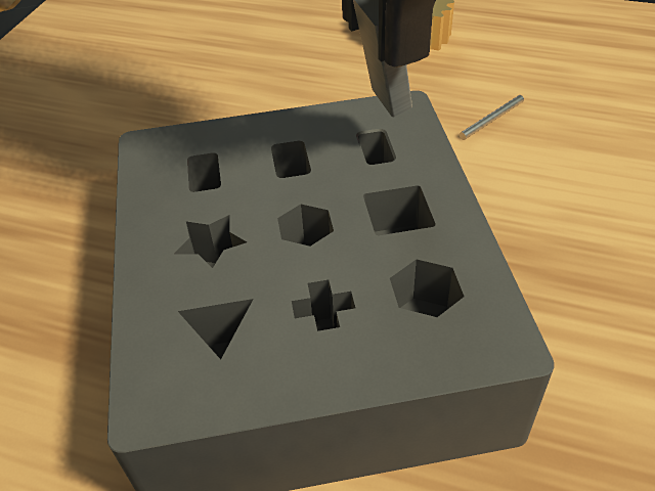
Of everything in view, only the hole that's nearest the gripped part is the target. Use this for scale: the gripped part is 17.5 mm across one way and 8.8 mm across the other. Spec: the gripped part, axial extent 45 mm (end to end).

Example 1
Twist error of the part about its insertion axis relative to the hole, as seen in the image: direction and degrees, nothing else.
counterclockwise 14°
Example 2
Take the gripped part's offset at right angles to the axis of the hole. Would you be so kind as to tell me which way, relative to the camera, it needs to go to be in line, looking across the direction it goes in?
Toward the camera
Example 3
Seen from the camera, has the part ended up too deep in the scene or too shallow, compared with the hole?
Too deep
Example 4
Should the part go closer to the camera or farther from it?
Closer
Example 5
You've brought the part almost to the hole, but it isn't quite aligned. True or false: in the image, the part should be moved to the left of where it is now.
True
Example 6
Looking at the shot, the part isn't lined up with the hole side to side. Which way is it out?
Right
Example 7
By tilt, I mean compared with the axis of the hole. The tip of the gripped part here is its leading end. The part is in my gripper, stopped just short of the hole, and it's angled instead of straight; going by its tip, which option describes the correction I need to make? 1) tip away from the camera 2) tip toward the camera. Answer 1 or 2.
2
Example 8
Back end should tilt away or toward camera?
away
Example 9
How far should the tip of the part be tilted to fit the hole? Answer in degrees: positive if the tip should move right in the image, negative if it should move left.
-8°
